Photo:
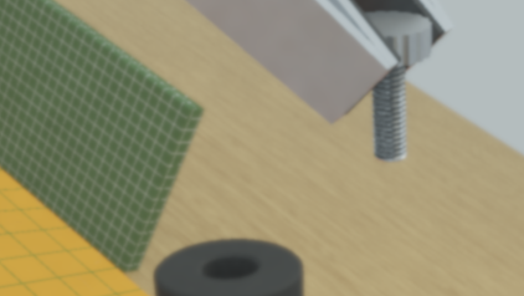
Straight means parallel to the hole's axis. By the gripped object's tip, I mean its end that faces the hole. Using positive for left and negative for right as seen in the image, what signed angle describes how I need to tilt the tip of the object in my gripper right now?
3°

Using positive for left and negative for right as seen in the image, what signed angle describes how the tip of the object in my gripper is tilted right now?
-3°

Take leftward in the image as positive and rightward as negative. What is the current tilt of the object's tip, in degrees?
-3°

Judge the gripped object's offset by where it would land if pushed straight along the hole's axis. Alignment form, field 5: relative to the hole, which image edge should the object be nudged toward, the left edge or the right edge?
Left edge

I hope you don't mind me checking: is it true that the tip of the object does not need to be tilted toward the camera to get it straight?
No

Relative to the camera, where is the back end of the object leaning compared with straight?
Toward the camera

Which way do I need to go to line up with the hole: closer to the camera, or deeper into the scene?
Closer to the camera.
